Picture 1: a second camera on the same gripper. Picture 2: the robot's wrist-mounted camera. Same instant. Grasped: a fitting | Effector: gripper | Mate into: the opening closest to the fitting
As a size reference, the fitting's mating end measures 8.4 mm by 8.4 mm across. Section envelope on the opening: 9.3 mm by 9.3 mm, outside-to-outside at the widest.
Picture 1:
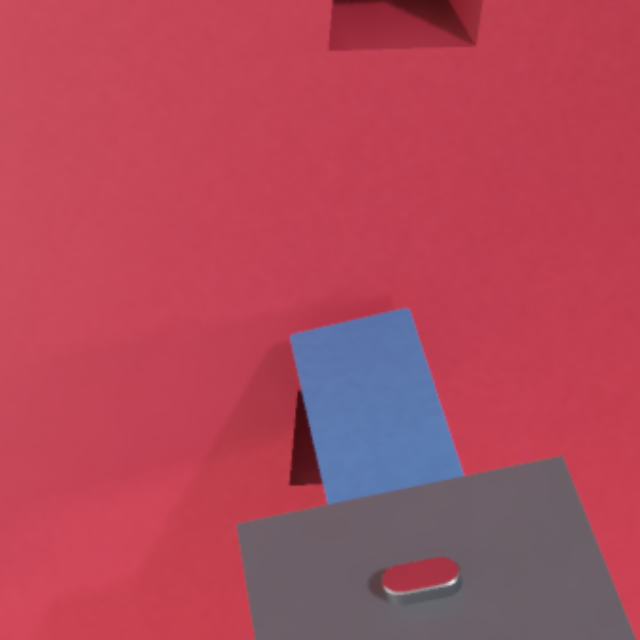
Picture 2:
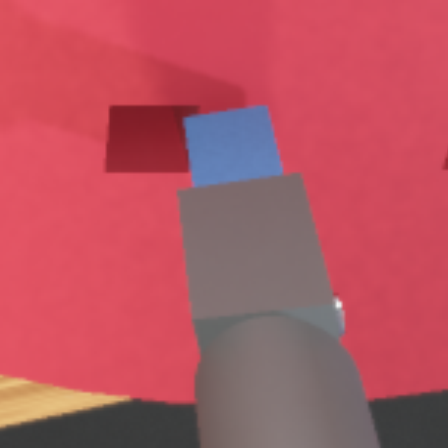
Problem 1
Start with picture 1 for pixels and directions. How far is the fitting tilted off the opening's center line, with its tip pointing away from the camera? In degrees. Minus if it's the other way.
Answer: -5.3
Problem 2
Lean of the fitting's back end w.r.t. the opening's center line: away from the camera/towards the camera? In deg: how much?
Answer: 5.3° away
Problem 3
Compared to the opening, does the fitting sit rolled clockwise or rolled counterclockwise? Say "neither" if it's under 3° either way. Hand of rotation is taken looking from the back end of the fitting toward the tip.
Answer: Counterclockwise
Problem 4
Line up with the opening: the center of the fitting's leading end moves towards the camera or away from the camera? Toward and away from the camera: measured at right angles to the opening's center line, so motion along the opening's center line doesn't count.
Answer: Away
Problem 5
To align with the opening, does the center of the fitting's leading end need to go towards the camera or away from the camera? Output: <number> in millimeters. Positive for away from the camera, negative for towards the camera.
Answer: 7.9
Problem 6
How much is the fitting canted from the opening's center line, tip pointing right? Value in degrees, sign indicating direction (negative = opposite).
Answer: 1.2
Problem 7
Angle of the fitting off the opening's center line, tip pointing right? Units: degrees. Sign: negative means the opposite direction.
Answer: 1.2
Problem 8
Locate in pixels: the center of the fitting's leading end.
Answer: (357, 361)
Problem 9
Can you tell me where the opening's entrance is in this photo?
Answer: (355, 437)
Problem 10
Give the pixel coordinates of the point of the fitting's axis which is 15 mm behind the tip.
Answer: (401, 520)
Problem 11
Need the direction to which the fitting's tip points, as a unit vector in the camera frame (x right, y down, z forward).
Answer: [-0.01, -0.64, 0.77]
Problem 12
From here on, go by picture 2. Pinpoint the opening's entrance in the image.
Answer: (150, 139)
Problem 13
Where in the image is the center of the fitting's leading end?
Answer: (230, 139)
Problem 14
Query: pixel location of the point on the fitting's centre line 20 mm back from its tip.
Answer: (257, 283)
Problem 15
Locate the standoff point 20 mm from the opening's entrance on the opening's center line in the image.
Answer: (184, 281)
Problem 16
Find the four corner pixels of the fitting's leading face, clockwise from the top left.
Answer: (185, 117), (264, 104), (273, 162), (197, 173)
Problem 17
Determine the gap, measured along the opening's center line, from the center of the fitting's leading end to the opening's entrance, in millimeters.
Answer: 1.1
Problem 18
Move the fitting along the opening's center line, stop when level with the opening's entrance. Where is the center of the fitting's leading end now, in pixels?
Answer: (228, 133)
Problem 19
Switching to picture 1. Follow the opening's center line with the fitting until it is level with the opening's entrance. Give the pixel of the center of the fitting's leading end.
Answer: (354, 351)
